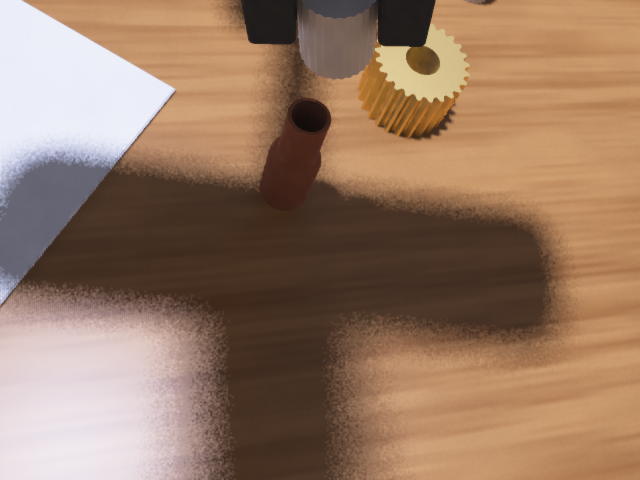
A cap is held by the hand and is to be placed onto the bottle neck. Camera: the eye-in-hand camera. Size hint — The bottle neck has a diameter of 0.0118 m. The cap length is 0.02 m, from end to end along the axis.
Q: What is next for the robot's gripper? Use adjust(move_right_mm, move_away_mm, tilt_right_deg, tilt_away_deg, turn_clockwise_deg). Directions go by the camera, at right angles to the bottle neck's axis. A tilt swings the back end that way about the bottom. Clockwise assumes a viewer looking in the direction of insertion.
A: adjust(-0.6, 1.1, 11, 7, 0)
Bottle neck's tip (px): [309, 116]
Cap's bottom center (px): [336, 47]
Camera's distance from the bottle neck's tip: 17.3 cm
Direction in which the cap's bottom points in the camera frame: [0.01, 0.33, 0.94]
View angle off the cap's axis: 36°
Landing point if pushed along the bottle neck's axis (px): [310, 120]
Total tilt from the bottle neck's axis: 13°
